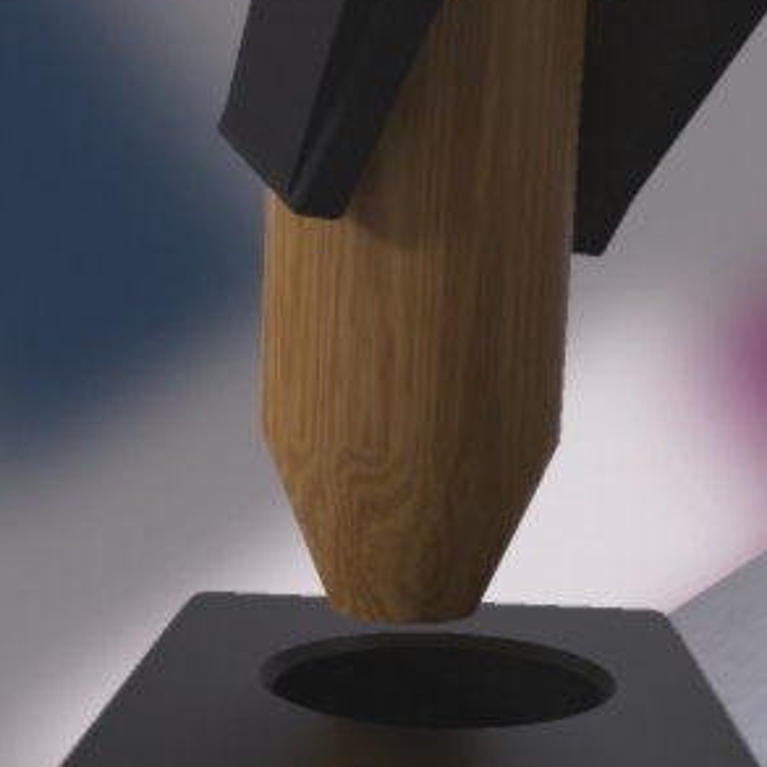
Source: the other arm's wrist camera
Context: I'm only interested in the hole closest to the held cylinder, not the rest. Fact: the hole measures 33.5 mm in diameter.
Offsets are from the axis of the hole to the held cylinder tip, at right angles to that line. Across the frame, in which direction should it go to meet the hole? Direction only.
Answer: right
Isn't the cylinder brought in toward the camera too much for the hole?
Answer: No
